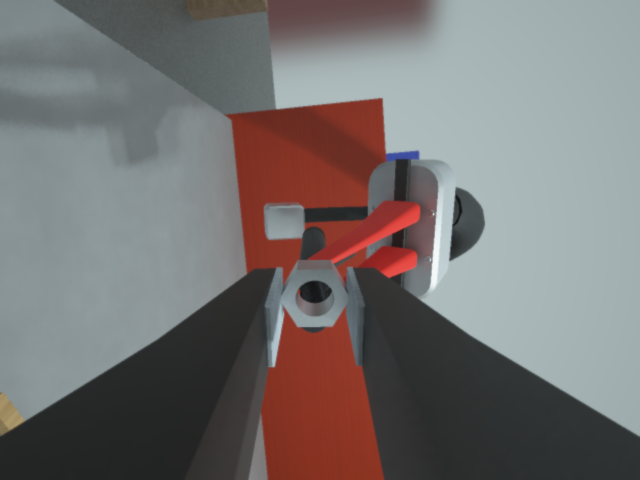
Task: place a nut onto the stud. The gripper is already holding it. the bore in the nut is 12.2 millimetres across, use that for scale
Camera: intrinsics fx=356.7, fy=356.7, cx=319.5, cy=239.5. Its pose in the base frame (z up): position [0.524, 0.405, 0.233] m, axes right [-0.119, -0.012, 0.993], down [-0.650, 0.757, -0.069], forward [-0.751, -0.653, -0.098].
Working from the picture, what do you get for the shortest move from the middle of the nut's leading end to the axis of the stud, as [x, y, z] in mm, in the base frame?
[-12.3, 8.8, -1.9]
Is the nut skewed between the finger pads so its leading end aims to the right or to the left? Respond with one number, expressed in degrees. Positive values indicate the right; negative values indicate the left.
0.0
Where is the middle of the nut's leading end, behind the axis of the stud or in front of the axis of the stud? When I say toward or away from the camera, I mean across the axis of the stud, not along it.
in front
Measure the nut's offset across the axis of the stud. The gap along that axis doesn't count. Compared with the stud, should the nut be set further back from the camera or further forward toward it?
Further back
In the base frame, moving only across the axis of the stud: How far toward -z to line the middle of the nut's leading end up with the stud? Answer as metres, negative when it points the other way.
+0.002
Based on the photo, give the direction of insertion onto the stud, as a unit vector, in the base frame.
[-0.57, -0.82, -0.09]
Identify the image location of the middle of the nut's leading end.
(314, 286)
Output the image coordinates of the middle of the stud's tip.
(313, 319)
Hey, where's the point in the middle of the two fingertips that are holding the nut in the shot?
(314, 291)
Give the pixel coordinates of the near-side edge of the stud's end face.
(313, 304)
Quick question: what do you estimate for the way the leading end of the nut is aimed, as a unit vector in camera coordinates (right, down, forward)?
[-0.02, -0.24, 0.97]
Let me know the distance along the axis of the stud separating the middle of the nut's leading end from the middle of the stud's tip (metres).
0.006 m
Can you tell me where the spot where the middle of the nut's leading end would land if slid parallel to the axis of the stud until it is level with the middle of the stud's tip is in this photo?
(314, 280)
